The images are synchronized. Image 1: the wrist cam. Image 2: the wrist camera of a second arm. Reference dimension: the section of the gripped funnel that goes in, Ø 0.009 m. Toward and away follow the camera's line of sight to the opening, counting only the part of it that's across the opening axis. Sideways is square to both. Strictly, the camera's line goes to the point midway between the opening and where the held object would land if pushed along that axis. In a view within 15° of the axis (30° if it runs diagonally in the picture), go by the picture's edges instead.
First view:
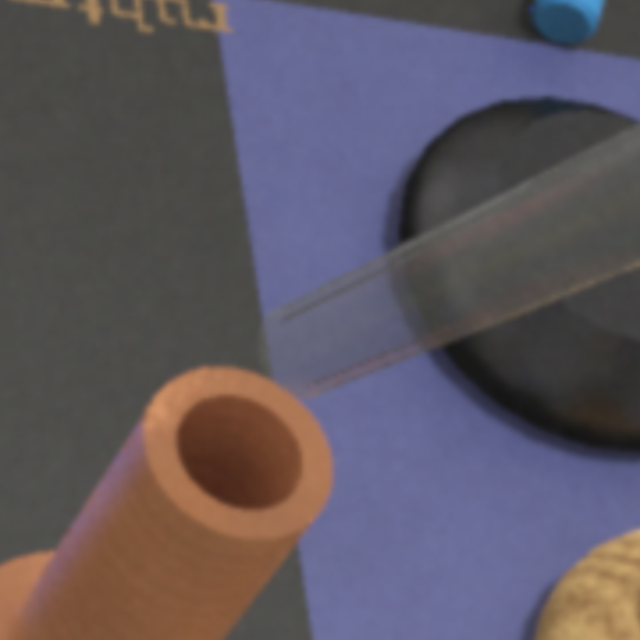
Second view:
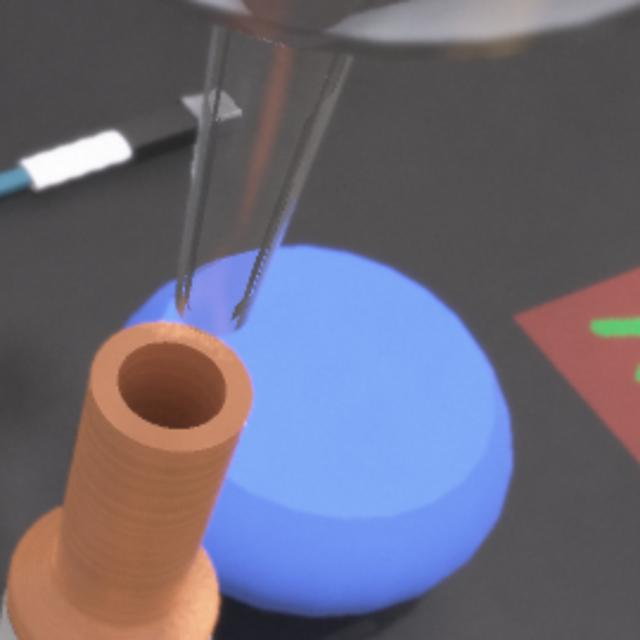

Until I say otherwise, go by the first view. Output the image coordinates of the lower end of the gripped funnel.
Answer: (296, 352)
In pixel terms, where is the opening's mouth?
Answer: (240, 452)
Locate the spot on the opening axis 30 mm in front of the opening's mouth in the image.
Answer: (390, 237)
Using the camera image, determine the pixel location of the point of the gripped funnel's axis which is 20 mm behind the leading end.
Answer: (463, 276)
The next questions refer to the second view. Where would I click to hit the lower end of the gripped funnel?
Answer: (214, 298)
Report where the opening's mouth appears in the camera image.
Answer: (172, 384)
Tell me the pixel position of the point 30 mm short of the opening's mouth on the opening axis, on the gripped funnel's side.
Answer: (240, 147)
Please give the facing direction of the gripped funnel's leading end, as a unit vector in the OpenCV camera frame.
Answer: [0.04, 0.25, 0.97]
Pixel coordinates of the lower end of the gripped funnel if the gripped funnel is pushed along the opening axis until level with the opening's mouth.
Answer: (190, 380)
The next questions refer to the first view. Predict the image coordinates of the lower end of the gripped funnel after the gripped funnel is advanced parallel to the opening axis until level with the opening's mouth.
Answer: (240, 432)
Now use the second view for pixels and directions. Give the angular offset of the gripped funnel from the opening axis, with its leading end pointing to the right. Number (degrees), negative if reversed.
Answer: 1
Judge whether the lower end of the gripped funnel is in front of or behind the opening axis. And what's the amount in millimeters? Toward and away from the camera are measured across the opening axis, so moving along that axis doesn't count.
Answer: 1.1 mm behind
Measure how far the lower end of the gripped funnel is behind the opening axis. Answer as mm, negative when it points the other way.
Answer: 1.1
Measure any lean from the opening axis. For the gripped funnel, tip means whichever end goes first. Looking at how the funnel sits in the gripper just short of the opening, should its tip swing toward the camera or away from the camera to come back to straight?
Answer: Its tip should swing 20° toward the camera.
